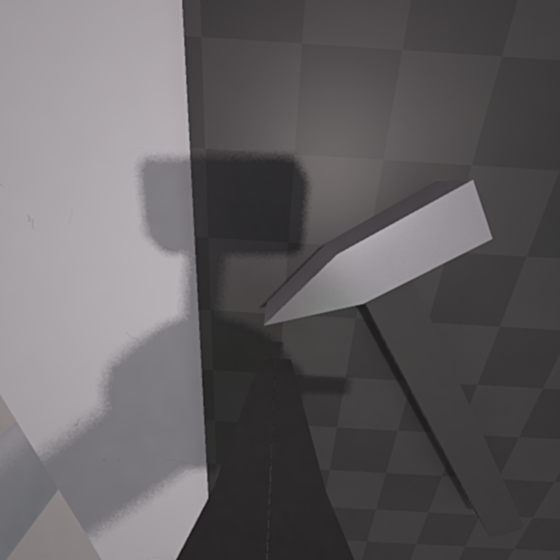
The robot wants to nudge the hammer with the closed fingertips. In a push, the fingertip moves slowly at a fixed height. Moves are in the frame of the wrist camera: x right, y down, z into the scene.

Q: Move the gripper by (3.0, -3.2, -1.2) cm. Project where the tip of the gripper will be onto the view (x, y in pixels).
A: (358, 287)

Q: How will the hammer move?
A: It slides, and turns clockwise by about 10° (seen from above).

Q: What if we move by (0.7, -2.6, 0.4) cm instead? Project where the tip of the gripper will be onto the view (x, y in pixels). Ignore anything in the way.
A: (292, 300)

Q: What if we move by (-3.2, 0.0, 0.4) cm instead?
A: (199, 362)

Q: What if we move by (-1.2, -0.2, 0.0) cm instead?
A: (247, 361)
